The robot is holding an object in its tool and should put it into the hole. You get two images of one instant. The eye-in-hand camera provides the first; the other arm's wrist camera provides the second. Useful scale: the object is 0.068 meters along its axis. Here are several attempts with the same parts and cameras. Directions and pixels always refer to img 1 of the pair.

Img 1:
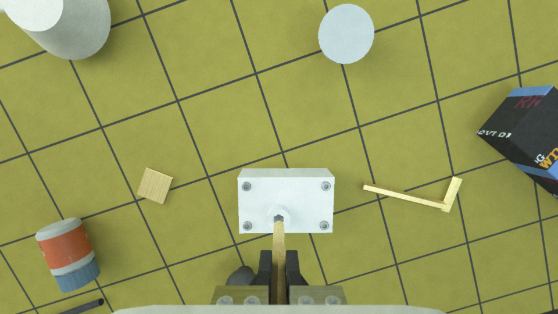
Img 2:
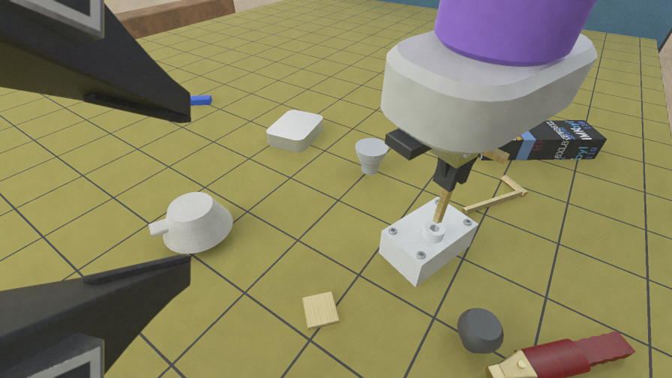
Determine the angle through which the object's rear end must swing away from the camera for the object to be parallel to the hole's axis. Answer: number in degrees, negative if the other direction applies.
-3

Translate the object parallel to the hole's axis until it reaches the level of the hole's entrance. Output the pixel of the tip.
x=278, y=219

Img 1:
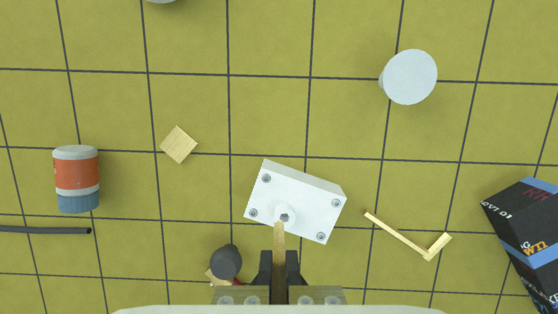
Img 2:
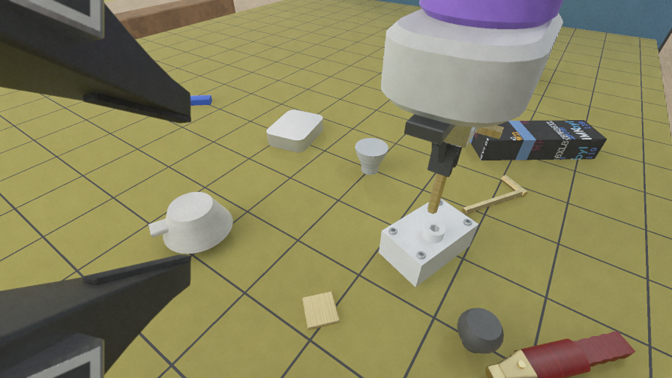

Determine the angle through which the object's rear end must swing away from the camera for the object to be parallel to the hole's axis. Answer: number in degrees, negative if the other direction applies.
0

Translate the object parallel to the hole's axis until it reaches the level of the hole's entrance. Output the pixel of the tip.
x=279, y=212

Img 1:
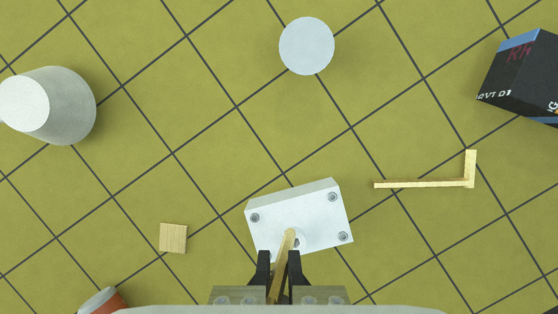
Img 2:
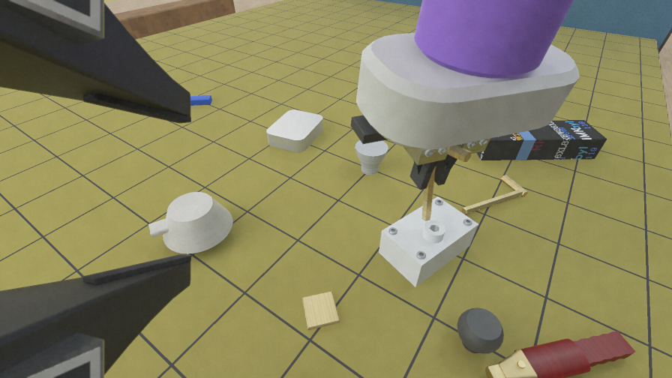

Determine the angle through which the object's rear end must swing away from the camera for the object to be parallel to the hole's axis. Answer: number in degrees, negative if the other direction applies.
2

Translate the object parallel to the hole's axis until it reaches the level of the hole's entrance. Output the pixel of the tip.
x=290, y=230

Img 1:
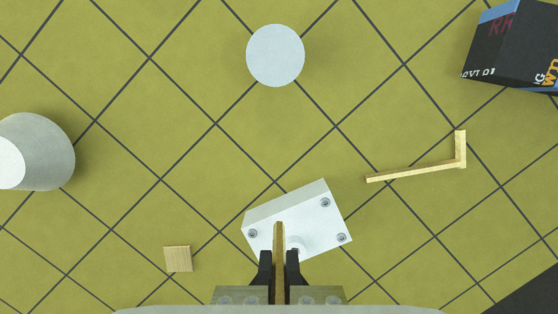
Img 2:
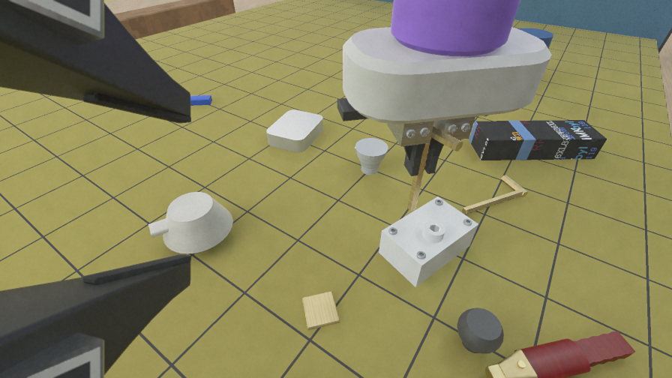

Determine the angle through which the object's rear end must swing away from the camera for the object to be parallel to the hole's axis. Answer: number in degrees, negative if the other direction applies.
0

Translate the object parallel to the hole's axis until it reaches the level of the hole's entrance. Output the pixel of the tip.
x=279, y=223

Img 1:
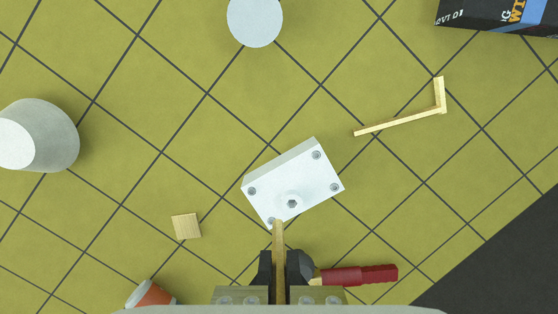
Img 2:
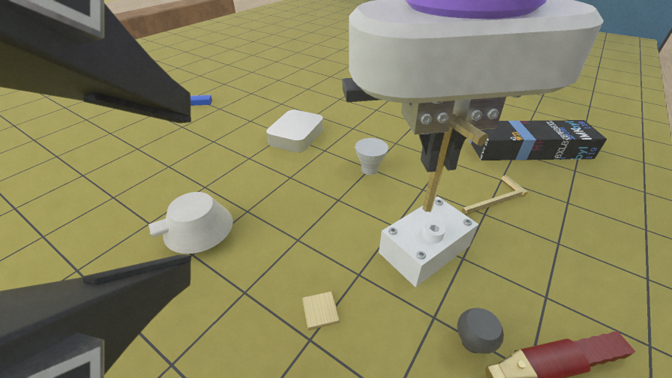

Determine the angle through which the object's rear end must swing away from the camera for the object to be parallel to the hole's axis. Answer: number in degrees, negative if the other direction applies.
0

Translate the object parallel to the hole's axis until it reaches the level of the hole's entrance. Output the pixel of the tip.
x=277, y=206

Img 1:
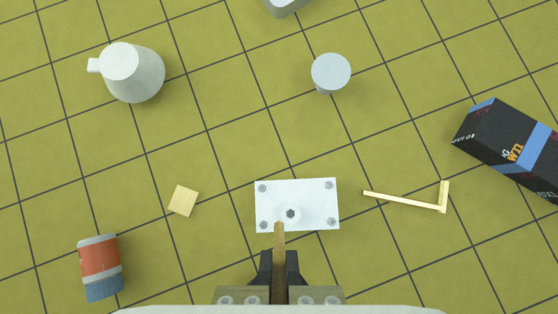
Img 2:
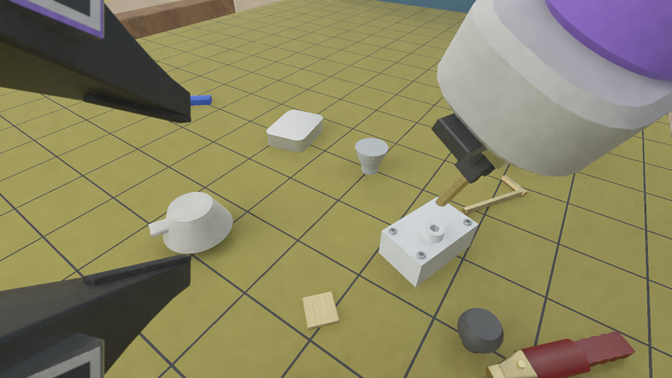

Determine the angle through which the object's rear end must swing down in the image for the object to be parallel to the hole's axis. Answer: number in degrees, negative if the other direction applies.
-22

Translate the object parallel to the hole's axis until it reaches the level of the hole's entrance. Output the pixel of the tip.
x=279, y=219
